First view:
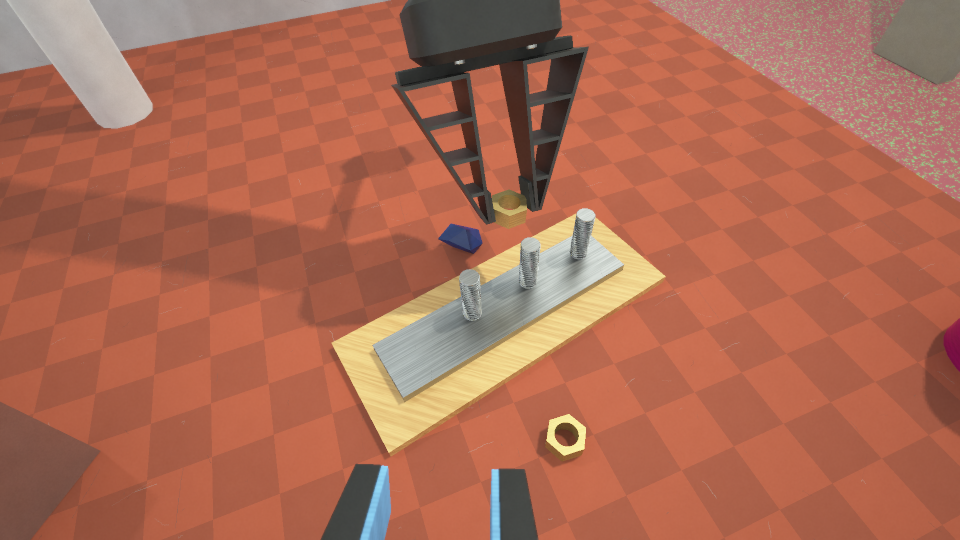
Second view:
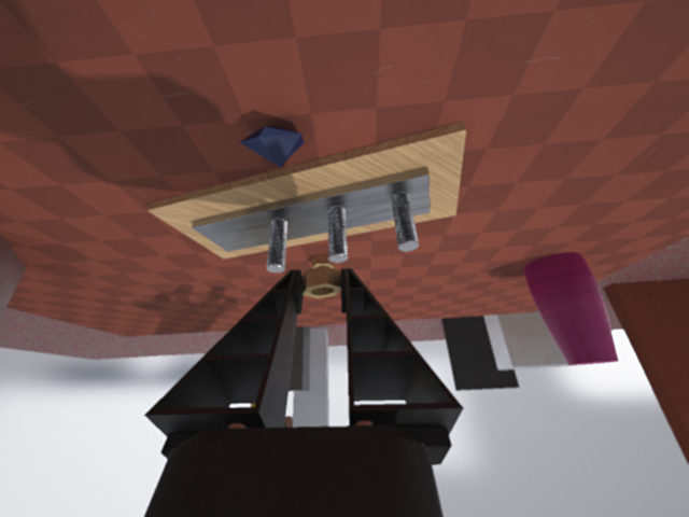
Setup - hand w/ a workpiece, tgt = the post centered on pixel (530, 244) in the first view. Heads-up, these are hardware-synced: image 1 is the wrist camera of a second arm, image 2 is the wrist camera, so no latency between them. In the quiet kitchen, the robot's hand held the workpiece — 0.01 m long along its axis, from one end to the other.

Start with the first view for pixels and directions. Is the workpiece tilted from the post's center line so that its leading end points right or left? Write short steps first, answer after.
Leading end at (508, 215)
10 mm back along its center line: (509, 202)
If it were straight, that would be at (508, 202)
The difference has a component of 1.1 px right
At about 1.8 px/mm, that's 1.1 / 1.8 = 0.6 mm
Its back end leans asin(0.6 / 10) = 3° that way, so its leading end points left
Answer: left

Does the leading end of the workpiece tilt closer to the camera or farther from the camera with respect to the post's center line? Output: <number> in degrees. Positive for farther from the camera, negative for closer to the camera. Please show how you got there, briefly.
Leading end at (508, 215)
10 mm back along its center line: (509, 202)
If it were straight, that would be at (508, 202)
The difference has a component of 0.3 px farther from the camera
At about 1.23 px/mm, that's 0.3 / 1.23 = 0.2 mm
Its back end leans asin(0.2 / 10) = 1° that way, so its leading end points closer to the camera
Answer: -1

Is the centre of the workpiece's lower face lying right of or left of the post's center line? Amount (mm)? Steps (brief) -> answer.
Leading end at (508, 215), post at (530, 244)
Gap along the axis ≈ 15.0 mm
Pushed straight on, it lands at (507, 233)
Its miss has a component of 23.3 px left
Scale that way ≈ 1.69 px/mm
Offset = 23.3 / 1.69 = 13.8 mm
Answer: left, 13.8 mm

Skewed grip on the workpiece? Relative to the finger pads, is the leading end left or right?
left

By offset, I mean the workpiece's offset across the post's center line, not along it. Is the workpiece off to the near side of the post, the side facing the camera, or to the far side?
far
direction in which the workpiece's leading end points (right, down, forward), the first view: [-0.03, 0.64, 0.76]
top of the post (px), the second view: (338, 258)
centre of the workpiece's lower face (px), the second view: (320, 274)
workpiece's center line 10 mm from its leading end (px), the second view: (322, 291)
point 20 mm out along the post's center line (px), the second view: (339, 289)
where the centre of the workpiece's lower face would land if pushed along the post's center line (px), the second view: (320, 250)
